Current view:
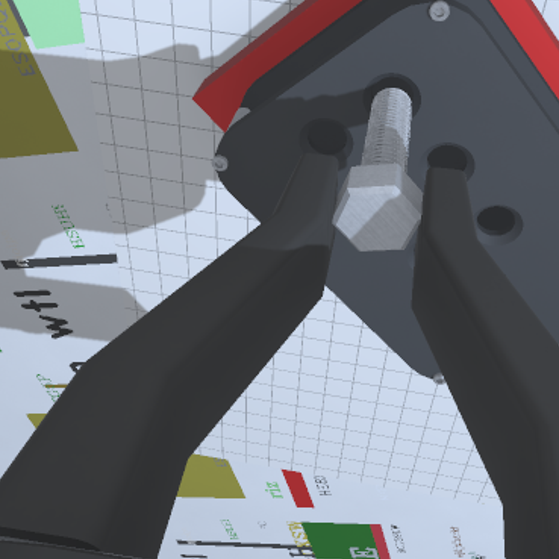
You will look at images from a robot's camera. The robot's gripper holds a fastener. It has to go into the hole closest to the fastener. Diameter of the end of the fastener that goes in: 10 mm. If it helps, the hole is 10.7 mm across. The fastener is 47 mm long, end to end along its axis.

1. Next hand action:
It's lined up and straight, so push it straight in.
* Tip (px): [392, 104]
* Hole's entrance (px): [391, 99]
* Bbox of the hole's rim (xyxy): [370, 80, 413, 118]
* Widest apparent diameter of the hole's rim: 42 px
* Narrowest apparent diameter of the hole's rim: 38 px
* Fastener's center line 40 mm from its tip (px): [379, 201]
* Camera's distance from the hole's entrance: 16.8 cm
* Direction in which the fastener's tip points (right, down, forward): [0.12, -0.58, 0.80]
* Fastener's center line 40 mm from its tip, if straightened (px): [378, 201]
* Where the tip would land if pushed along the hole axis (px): [393, 99]
